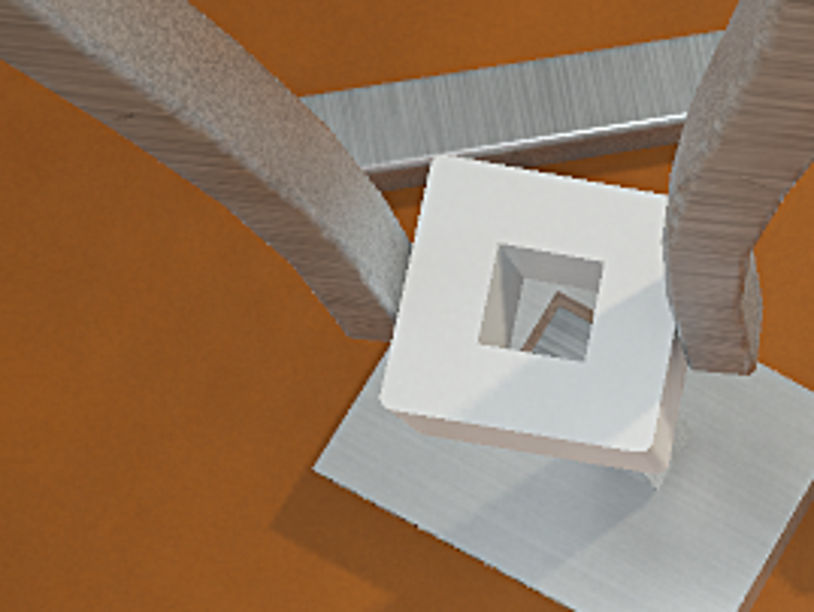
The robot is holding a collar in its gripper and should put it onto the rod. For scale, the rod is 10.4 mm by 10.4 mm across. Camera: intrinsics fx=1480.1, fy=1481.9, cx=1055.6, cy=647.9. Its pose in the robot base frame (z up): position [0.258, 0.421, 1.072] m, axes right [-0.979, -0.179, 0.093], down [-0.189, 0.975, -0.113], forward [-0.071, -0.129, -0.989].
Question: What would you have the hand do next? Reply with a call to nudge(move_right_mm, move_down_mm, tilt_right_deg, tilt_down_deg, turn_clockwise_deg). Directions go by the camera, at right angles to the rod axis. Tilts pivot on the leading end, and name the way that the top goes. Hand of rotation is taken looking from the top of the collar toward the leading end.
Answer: nudge(-0.1, 0.0, 0, 0, 19)
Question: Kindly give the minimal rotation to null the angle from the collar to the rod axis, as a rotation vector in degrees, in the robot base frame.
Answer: [0, 0, 0]
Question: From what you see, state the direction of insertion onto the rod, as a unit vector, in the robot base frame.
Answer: [0.00, 0.00, -1.00]
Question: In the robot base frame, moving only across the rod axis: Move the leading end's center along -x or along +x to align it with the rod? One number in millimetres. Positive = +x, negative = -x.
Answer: 0
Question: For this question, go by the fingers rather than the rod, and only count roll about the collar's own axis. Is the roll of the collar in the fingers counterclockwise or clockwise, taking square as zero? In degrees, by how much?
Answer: 5° clockwise
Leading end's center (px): [564, 334]
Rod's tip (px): [569, 341]
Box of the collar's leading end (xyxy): [411, 193, 712, 476]
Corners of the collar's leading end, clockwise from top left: [463, 193], [712, 239], [666, 476], [411, 433]
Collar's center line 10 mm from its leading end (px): [543, 305]
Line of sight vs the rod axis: 22°
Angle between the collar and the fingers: 8°
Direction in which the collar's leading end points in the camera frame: [-0.09, 0.11, 0.99]
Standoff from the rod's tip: 3 mm
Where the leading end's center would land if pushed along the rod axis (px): [570, 342]
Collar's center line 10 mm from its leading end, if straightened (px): [543, 305]
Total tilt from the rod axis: 0°
